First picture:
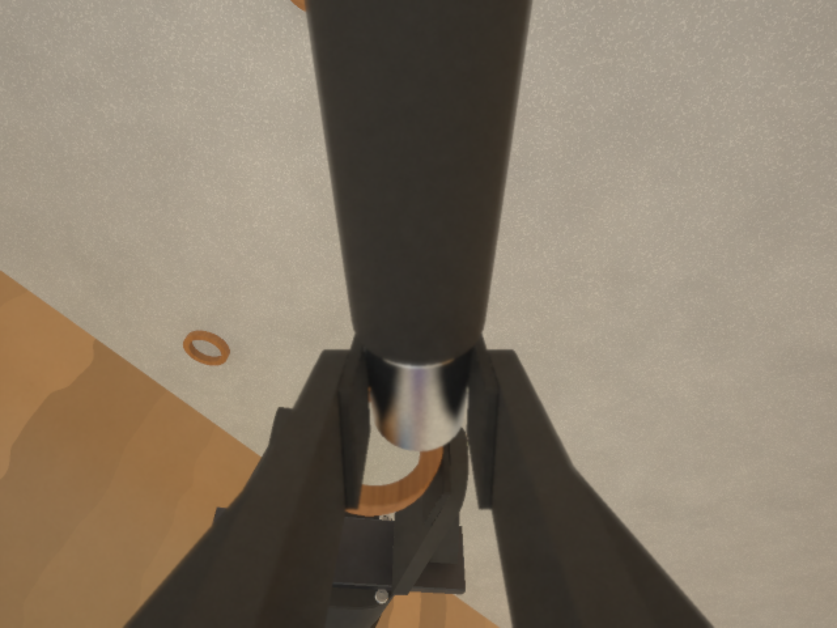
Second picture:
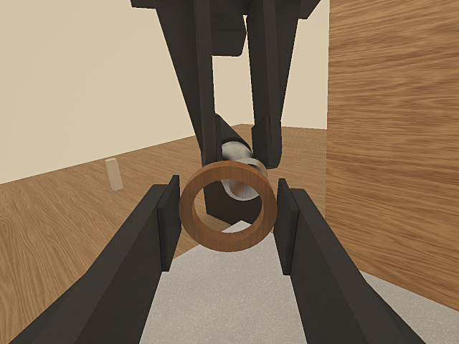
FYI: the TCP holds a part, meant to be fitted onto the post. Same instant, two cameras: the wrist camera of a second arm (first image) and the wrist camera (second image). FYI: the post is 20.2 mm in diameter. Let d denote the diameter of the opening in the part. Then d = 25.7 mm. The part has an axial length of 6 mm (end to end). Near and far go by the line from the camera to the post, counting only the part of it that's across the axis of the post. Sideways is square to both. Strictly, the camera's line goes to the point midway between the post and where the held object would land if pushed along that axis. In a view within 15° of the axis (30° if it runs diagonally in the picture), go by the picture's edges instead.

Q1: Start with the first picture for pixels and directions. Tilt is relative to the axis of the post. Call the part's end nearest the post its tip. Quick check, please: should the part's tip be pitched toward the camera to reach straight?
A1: No
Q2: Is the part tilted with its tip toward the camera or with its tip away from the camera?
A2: It's tilted 2° with its tip toward the camera.
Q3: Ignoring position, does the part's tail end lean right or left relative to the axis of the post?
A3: left
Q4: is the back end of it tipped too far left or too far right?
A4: left
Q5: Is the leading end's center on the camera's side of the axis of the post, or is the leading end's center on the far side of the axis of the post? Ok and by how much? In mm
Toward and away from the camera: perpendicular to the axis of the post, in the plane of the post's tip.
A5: 4 mm to the far side
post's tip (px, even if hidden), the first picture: [418, 413]
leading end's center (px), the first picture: [374, 434]
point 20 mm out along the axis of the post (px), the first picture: [418, 456]
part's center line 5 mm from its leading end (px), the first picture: [371, 444]
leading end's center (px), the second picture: [228, 204]
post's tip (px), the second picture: [247, 181]
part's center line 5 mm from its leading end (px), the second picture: [228, 210]
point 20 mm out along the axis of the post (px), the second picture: [261, 202]
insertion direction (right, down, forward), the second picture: [-0.20, -0.35, 0.91]
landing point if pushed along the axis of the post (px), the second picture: [221, 188]
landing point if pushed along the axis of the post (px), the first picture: [370, 403]
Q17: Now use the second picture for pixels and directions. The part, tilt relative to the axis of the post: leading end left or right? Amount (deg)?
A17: 11° right
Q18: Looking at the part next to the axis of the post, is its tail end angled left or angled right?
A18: left
